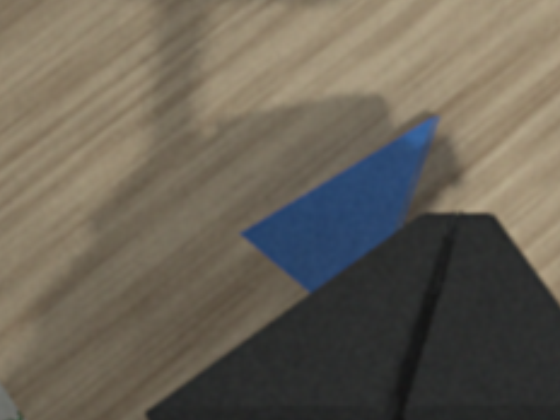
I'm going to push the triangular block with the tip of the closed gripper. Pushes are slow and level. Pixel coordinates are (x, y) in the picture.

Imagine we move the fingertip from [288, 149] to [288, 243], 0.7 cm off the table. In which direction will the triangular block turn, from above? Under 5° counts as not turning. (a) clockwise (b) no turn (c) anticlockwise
c
